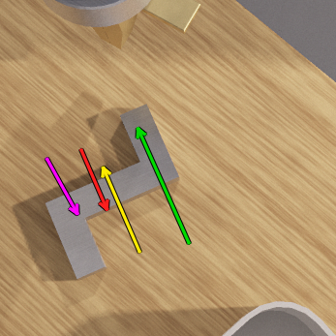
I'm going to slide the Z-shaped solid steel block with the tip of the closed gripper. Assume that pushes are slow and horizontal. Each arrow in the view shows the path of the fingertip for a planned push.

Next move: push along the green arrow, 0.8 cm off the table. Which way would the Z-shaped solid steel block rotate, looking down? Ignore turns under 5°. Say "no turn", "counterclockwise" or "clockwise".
counterclockwise
